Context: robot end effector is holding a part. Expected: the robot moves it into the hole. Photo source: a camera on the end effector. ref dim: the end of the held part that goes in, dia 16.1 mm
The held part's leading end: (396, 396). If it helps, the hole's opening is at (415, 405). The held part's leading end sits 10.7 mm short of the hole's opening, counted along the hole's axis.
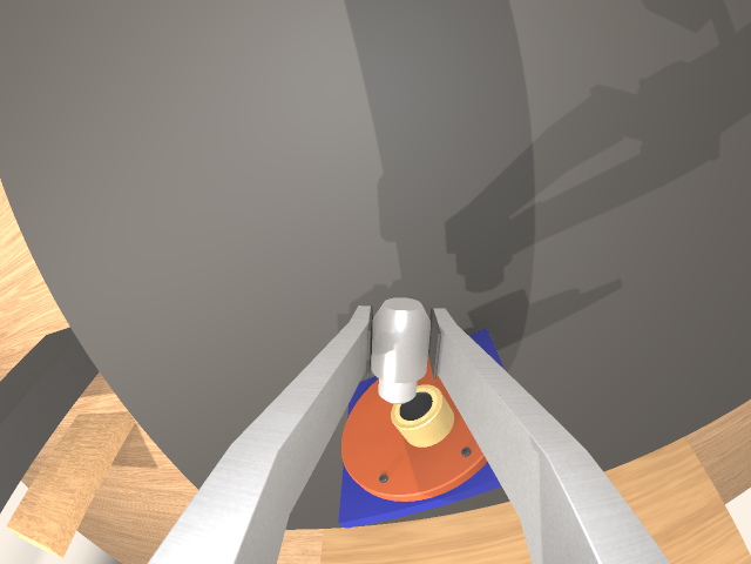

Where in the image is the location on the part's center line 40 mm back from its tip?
(402, 310)

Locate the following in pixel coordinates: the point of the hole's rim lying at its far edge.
(408, 396)

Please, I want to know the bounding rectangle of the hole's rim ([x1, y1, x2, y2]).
[399, 391, 432, 420]

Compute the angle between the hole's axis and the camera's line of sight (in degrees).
47.2°

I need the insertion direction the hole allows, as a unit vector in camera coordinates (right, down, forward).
[0.49, 0.78, 0.39]

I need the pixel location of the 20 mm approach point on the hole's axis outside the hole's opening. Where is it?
(395, 377)

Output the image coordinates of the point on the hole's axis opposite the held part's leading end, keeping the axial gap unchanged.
(405, 391)

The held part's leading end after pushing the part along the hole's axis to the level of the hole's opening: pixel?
(407, 411)

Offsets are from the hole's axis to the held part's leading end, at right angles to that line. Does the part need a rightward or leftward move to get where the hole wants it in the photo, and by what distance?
Rightward, 4.3 mm

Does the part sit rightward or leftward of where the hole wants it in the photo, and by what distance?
Leftward, 4.3 mm

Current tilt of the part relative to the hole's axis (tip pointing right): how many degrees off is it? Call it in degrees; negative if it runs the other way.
-32.0

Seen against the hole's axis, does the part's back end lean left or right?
Right
